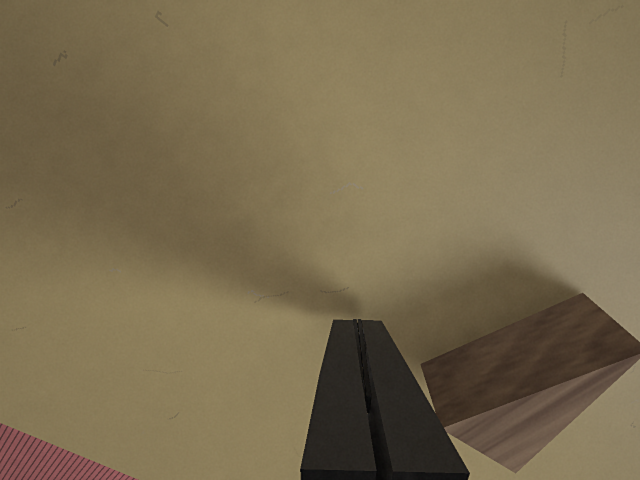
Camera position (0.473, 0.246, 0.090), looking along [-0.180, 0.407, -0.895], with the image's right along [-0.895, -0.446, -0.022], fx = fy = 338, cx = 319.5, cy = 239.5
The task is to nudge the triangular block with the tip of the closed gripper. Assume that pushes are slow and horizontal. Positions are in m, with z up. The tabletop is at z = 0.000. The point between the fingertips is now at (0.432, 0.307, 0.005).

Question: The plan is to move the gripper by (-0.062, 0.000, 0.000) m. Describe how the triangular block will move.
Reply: It slides, and turns counterclockwise by about 60° (seen from above).
